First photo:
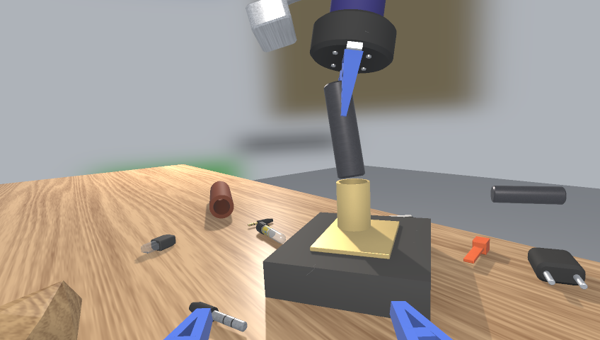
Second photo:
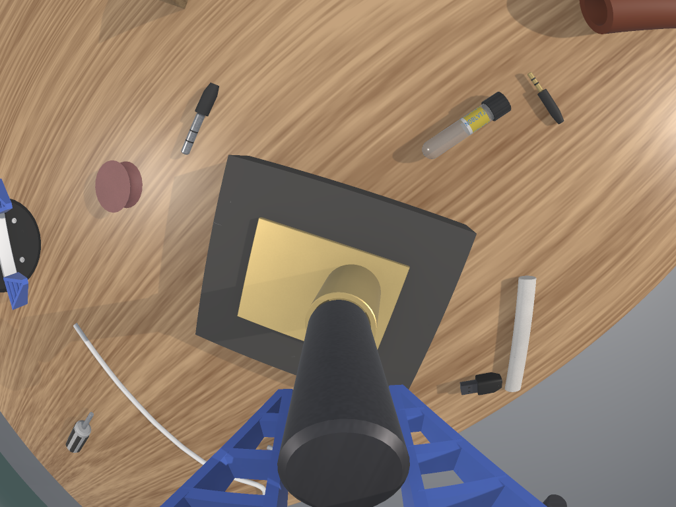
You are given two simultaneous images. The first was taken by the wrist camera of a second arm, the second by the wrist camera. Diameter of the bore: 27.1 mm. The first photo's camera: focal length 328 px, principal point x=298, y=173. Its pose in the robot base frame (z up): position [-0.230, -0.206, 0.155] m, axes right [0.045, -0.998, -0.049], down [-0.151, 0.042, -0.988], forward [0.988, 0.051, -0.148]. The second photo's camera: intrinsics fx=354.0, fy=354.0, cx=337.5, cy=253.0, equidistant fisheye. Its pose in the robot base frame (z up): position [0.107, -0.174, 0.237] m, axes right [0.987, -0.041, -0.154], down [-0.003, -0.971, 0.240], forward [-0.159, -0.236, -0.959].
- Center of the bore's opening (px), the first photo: x=352, y=181
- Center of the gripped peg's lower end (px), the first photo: x=351, y=177
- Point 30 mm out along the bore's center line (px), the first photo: x=352, y=150
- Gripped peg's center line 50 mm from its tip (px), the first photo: x=343, y=125
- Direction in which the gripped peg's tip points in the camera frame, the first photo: [0.15, 0.99, -0.03]
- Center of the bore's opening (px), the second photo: x=340, y=326
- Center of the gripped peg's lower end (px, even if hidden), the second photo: x=338, y=328
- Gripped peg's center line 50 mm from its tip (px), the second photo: x=340, y=383
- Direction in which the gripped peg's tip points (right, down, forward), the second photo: [-0.01, -0.12, 0.99]
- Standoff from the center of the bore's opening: 4.2 mm
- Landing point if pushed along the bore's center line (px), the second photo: x=340, y=324
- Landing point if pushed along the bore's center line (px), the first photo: x=351, y=181

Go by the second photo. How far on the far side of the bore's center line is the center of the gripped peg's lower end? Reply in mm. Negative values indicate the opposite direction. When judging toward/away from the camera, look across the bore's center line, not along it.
-1.0

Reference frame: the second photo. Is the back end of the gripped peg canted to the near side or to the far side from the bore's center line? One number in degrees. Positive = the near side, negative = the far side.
9

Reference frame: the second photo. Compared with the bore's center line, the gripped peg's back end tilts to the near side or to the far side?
Near side

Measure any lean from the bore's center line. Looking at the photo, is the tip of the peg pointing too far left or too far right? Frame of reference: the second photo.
It's pointing too far left.
